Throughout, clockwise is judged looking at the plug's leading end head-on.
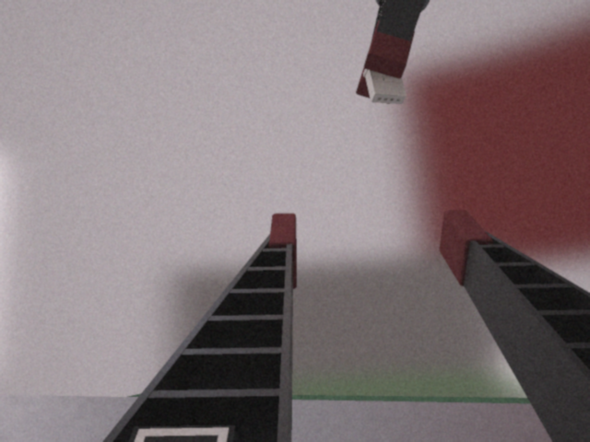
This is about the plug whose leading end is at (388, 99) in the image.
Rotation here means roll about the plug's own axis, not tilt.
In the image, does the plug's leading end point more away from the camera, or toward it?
Toward

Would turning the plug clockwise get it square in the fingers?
No
